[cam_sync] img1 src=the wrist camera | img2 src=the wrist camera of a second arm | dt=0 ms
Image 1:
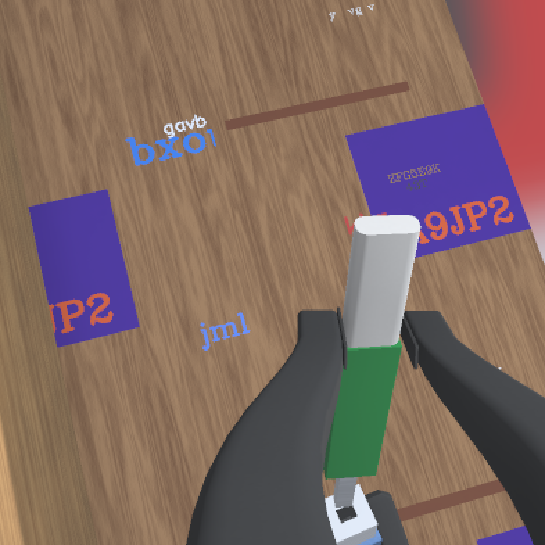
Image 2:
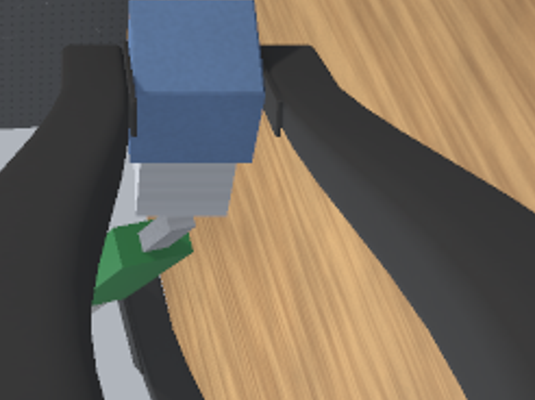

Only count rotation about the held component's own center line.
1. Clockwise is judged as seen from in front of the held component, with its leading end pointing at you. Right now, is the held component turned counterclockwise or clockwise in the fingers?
Clockwise

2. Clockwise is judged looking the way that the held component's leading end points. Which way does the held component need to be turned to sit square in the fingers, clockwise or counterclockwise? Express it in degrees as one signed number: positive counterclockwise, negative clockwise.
-8

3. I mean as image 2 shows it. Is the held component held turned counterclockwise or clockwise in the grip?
Clockwise

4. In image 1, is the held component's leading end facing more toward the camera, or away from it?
Away

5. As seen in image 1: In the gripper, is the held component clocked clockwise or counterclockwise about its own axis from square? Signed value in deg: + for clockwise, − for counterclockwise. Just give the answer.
-8
